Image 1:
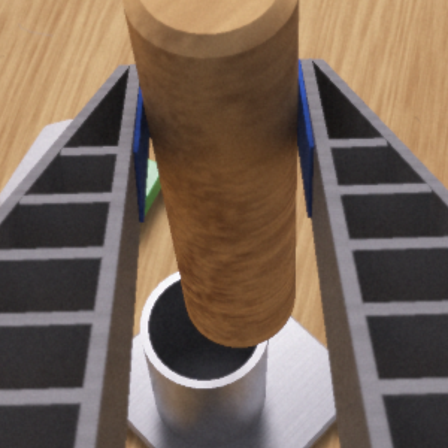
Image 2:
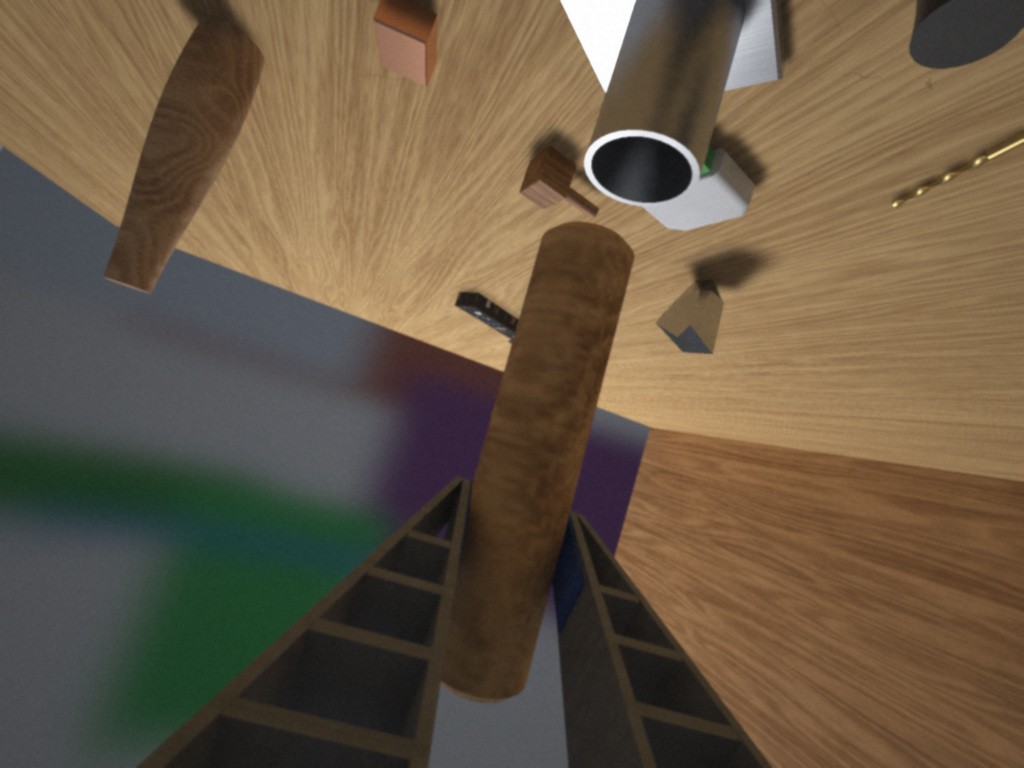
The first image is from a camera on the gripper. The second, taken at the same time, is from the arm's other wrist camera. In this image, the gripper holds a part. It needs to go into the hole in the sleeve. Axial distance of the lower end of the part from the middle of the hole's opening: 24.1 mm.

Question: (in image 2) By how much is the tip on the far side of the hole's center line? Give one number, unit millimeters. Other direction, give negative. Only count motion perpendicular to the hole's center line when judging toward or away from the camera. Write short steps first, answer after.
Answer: Image 2: tip at (589, 242), hole at (639, 172)
Image 1: tip at (240, 298), hole at (204, 325)
Let g be the gap along the axis, d the offset away from image 2's camera, and s the offset to the right in image 2
s ≈ -6.7 mm
In image 2 it looks 16.2 mm out along the axis: 0.82 g + 0.57 d + 0.02 s = 16.2
In image 1 it looks 4.6 mm out along the axis: 0.38 g + 0.92 d - 0.14 s = 4.6
Solving: g = 24.1 mm, d = -6.0 mm
So: -6.0
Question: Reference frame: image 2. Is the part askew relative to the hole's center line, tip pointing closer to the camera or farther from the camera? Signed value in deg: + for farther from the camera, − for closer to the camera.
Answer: 0
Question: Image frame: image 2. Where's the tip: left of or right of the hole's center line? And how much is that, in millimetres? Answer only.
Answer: left, 6.7 mm
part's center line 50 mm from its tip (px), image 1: (228, 172)
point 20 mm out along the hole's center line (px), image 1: (201, 287)
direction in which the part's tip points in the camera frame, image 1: [0.06, 0.55, 0.83]
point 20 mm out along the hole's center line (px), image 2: (617, 245)
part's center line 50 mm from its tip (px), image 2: (533, 451)
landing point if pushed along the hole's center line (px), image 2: (617, 150)
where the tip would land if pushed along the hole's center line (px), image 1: (240, 343)
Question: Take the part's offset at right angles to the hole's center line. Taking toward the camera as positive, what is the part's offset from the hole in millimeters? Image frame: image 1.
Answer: 4.6 mm
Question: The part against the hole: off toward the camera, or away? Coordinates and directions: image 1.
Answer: toward the camera
